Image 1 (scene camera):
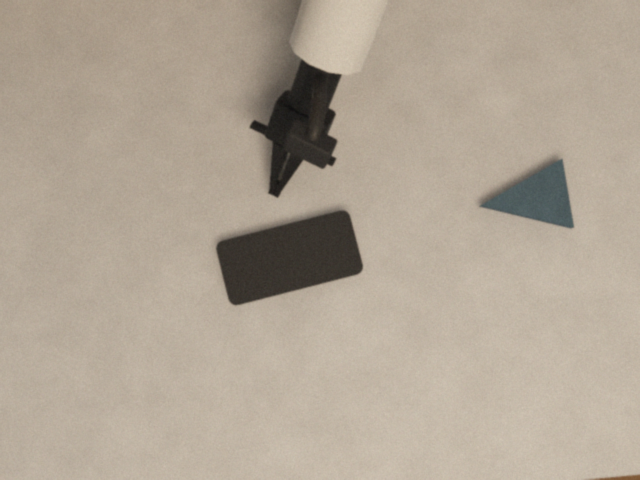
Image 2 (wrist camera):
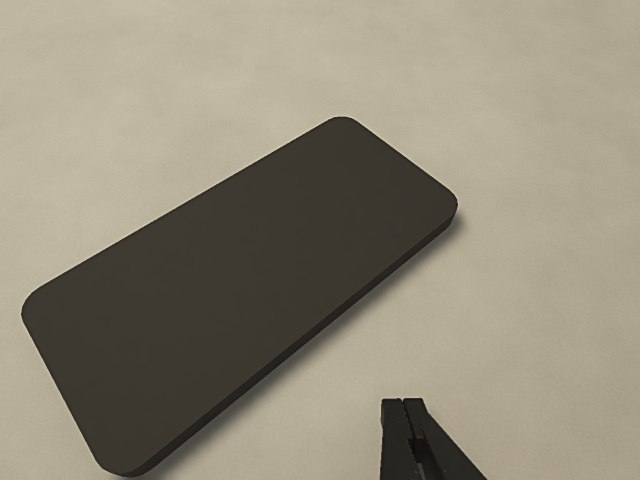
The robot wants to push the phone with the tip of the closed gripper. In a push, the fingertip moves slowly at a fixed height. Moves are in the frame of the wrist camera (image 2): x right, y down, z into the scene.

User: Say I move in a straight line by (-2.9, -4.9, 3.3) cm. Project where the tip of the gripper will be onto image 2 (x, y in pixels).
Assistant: (308, 248)

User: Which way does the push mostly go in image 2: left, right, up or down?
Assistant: up

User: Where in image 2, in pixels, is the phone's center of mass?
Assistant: (260, 255)

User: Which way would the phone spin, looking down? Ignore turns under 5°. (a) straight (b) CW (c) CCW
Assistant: c
